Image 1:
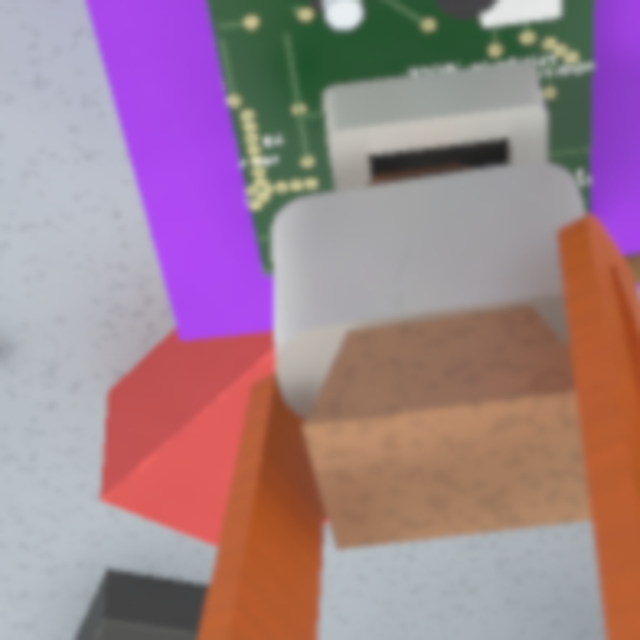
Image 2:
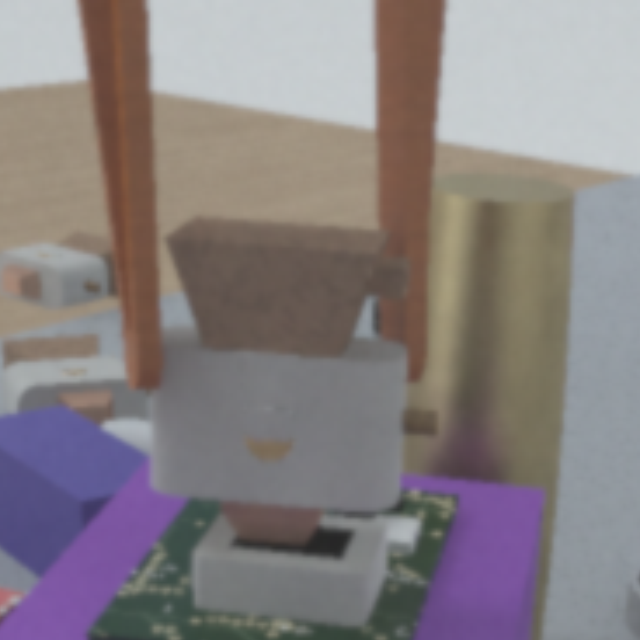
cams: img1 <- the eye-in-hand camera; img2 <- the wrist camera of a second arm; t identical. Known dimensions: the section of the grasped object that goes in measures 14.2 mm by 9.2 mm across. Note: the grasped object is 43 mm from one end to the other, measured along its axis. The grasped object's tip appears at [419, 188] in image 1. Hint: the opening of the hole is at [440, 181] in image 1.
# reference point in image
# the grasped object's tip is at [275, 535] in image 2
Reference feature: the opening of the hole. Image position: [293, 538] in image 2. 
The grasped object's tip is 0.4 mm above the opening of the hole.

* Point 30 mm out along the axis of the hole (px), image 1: [475, 377]
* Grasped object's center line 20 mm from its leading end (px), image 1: [437, 306]
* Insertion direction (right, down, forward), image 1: [0.00, -0.68, 0.73]
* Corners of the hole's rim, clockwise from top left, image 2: [248, 518], [354, 530], [340, 559], [230, 546]
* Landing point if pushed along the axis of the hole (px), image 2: [275, 537]
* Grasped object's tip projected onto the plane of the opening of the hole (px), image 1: [419, 186]

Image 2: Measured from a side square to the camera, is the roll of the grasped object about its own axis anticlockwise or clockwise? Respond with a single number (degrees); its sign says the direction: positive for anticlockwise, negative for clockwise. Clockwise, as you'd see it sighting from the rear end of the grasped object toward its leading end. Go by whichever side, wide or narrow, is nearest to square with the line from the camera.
-9

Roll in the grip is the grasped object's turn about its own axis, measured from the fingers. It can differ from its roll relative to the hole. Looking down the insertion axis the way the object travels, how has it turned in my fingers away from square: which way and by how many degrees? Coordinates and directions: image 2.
Clockwise, 25 degrees

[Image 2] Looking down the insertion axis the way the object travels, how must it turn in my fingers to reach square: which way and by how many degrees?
Counterclockwise, 25 degrees

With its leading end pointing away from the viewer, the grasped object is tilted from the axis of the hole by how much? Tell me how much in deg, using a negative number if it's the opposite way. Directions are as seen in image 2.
-3

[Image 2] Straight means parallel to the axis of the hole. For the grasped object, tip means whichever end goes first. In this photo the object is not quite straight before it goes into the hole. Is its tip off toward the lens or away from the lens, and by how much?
Toward the lens, 3°
